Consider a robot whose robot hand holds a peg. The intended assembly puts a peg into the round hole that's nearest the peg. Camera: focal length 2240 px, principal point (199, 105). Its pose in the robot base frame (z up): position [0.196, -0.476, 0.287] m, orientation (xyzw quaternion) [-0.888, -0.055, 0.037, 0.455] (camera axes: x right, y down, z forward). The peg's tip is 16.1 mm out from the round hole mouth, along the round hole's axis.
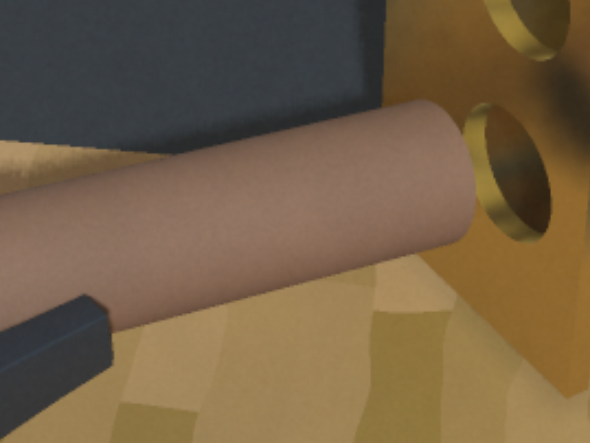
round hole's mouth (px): (506, 173)
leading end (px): (433, 171)
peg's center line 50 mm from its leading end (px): (184, 233)
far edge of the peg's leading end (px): (397, 185)
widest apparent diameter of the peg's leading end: 148 px
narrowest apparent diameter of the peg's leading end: 78 px
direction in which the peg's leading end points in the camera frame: [0.88, -0.19, 0.44]
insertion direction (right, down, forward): [0.87, -0.30, 0.40]
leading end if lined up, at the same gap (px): (432, 201)
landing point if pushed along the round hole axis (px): (507, 144)
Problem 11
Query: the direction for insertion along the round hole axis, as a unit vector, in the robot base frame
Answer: [0.79, 0.61, 0.00]
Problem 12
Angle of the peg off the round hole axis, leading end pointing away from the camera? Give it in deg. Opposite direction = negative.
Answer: +4
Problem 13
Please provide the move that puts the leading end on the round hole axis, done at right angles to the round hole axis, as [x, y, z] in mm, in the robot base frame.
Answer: [0.3, -0.4, -6.4]
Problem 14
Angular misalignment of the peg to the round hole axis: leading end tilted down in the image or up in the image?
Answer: down
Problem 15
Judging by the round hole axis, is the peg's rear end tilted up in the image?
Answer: yes
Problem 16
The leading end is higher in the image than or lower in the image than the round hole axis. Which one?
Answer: higher
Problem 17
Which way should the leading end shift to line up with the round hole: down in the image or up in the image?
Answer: down
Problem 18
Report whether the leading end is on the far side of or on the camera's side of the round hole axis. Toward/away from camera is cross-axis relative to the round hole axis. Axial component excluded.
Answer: camera's side
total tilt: 7°
